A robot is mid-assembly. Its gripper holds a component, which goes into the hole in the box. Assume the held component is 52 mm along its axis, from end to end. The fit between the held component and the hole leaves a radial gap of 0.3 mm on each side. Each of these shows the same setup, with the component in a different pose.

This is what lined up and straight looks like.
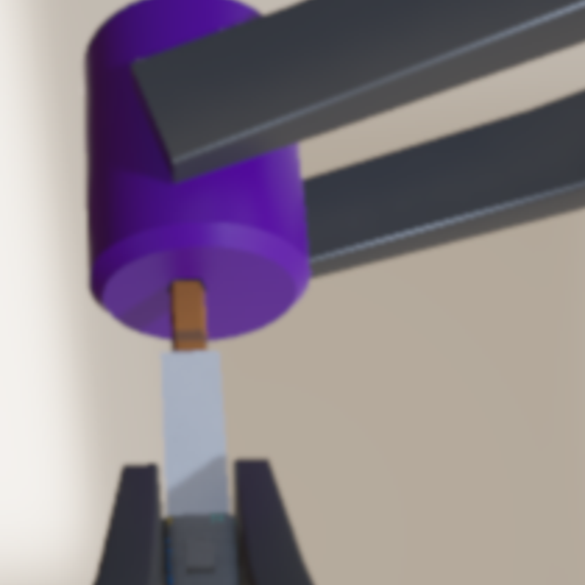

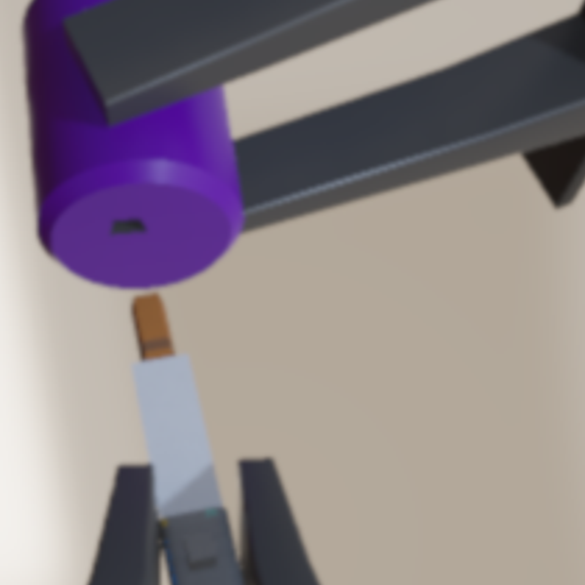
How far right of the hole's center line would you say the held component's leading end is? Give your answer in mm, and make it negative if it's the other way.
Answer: 1.7
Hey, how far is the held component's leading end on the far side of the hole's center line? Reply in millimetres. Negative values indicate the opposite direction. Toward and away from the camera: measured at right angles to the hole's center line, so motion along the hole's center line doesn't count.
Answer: -4.3
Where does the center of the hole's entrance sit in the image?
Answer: (127, 226)
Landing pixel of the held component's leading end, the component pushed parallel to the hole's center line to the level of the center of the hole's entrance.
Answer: (136, 210)

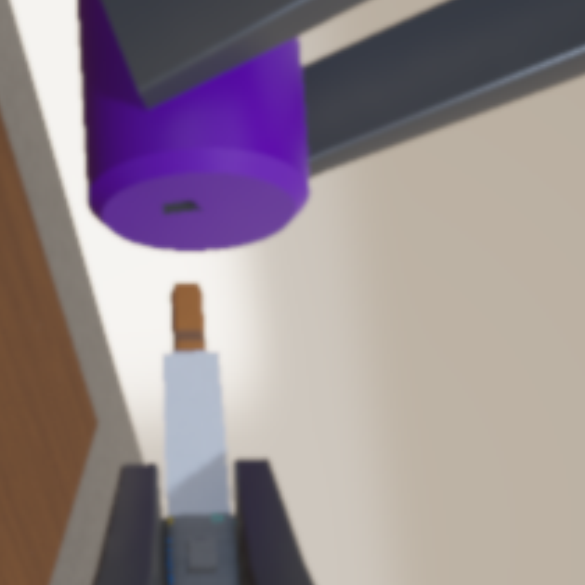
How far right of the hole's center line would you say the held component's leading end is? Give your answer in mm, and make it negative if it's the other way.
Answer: 0.3
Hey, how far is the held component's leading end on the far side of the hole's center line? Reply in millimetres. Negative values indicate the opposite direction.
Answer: 1.2
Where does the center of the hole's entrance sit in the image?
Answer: (180, 207)
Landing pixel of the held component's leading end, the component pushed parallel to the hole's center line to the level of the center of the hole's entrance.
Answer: (182, 210)
